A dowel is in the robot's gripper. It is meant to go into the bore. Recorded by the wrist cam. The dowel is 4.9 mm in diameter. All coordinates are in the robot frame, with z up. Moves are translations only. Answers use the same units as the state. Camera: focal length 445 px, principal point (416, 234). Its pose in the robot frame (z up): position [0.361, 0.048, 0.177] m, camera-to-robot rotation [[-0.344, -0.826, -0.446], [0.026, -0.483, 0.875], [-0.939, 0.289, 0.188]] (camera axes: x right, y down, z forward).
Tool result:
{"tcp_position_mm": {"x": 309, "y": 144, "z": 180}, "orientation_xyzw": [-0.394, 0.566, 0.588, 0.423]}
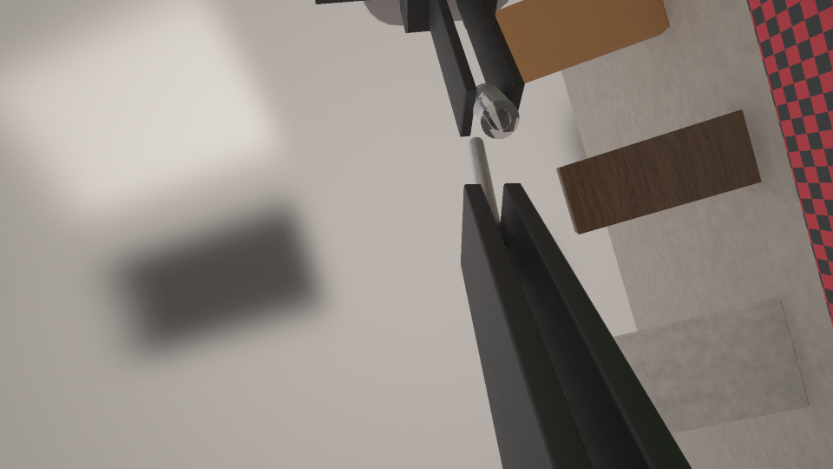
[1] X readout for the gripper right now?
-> 309

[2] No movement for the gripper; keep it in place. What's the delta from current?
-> {"x": 0, "y": 0, "z": 0}
